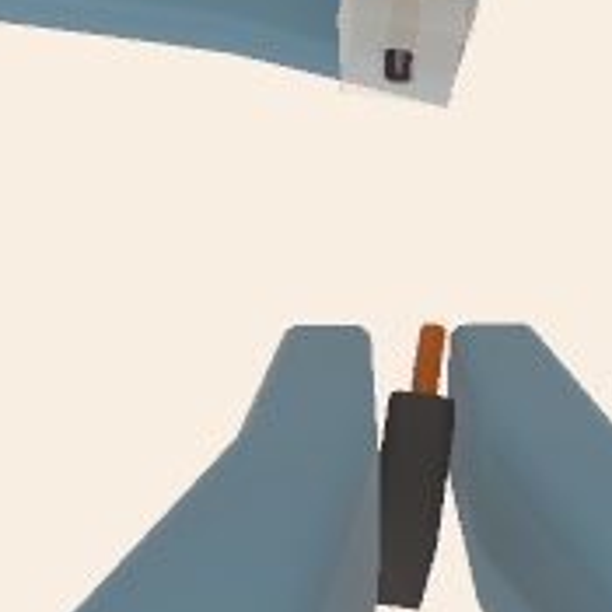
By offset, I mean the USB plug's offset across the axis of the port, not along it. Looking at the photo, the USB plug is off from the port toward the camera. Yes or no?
Yes

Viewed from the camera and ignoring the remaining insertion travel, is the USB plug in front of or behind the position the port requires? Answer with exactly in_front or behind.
in_front

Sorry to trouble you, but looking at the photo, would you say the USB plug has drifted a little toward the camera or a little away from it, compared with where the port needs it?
toward

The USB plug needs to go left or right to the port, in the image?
Left

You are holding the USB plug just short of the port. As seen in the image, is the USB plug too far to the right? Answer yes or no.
Yes
